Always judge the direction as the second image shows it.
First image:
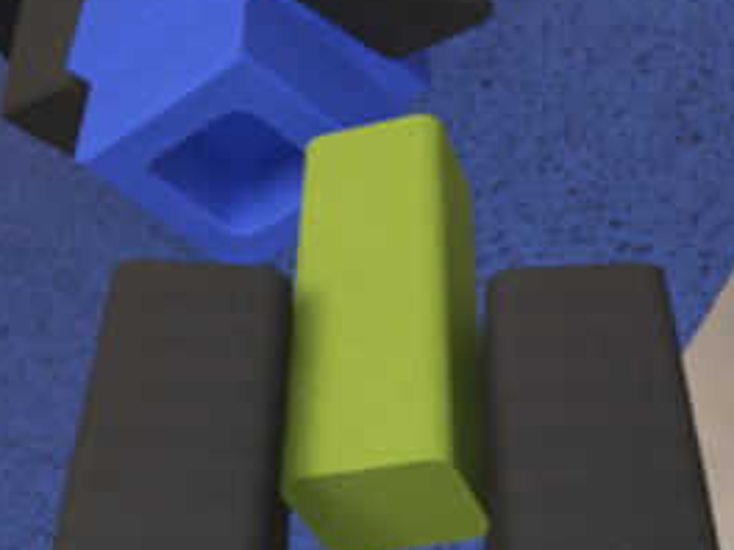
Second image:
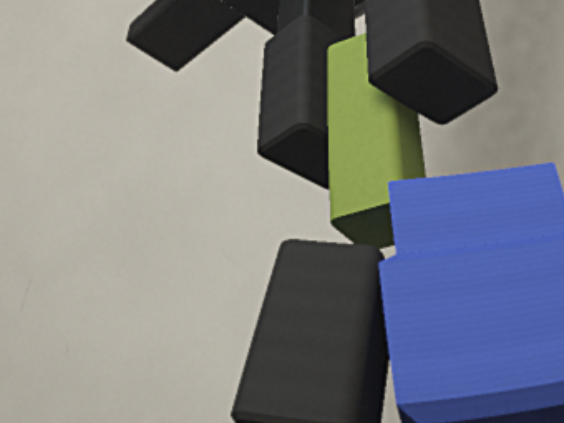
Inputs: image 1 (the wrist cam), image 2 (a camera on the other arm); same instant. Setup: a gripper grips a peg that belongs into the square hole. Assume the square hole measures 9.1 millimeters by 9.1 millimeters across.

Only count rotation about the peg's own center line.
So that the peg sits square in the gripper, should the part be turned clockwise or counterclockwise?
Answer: Counterclockwise
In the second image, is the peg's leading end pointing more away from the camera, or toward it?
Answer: Toward
